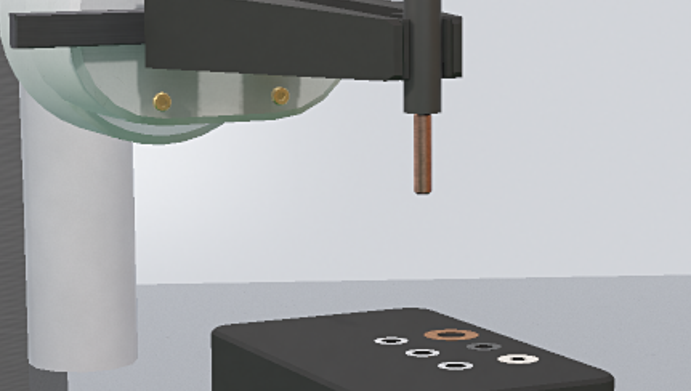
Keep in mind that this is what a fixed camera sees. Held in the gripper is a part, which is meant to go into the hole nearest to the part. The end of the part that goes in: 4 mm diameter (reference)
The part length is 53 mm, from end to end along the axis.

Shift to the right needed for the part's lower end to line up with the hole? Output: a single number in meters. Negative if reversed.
0.000
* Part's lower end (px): (422, 193)
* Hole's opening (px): (422, 353)
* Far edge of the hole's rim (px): (422, 350)
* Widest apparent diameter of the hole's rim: 21 px
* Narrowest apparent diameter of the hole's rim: 4 px
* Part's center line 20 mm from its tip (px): (422, 103)
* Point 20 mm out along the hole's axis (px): (422, 264)
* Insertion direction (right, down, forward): [0.01, 0.99, 0.13]
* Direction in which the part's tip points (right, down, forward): [0.01, 0.99, 0.13]
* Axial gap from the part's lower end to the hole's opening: 0.036 m
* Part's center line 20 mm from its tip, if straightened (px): (422, 103)
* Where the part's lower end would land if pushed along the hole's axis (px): (423, 353)
